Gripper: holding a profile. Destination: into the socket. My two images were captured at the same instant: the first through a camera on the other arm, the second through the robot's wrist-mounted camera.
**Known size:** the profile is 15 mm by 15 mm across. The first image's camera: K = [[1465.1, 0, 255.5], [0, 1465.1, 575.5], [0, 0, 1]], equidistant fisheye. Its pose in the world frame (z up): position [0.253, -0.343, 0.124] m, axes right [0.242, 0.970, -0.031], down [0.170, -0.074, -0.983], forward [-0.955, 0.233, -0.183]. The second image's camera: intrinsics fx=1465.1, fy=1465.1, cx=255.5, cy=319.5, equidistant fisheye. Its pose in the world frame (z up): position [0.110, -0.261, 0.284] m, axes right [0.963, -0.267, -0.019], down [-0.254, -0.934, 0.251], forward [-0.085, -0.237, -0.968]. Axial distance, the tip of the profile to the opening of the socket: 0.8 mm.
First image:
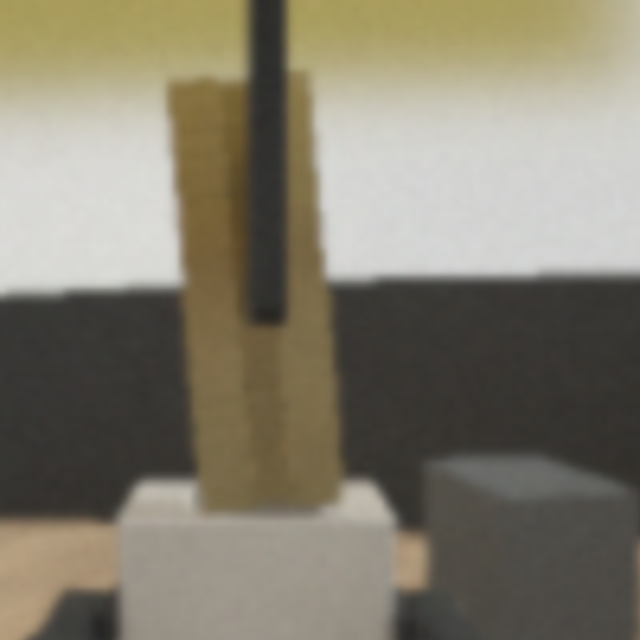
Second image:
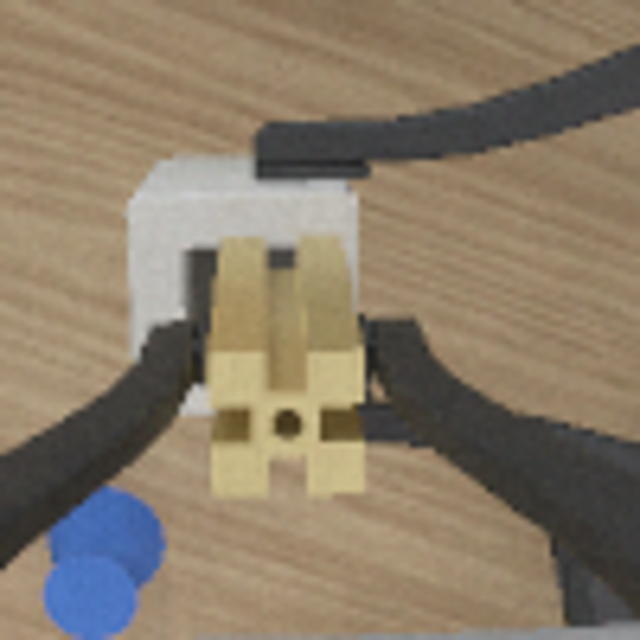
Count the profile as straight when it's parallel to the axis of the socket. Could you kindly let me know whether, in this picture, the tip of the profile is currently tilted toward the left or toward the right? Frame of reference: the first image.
The tip is tilted toward the right.
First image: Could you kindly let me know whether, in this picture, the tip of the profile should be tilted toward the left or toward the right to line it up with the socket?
The tip should be tilted toward the left.
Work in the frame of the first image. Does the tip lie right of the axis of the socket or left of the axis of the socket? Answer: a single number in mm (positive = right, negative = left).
+2
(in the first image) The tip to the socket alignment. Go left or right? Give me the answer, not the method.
Left
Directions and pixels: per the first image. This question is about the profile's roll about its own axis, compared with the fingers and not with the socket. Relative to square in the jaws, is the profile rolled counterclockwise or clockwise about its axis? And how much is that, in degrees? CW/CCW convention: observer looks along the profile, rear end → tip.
0°
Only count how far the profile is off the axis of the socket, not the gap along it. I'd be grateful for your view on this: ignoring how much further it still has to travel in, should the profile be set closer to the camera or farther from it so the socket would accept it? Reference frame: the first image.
farther
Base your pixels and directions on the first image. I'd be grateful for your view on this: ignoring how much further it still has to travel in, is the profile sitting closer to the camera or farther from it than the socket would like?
closer
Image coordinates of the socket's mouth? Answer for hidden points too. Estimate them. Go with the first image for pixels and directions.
(256, 499)
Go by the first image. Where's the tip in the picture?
(272, 498)
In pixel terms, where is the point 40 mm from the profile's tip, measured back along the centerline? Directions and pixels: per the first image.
(242, 135)
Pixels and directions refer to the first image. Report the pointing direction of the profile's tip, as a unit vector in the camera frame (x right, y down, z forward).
[0.08, 0.98, 0.19]
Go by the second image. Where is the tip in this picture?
(282, 292)
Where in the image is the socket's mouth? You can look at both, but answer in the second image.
(244, 306)
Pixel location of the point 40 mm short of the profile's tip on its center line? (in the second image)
(286, 404)
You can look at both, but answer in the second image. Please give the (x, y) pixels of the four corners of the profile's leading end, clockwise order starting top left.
(220, 236), (340, 234), (341, 347), (224, 350)
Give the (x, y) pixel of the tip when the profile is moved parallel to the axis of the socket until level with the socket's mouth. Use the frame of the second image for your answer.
(282, 291)
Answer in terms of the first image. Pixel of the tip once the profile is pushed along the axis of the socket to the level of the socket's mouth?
(272, 505)
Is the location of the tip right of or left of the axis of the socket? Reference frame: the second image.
Right
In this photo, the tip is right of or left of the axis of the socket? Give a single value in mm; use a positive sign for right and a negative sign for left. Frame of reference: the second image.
+5
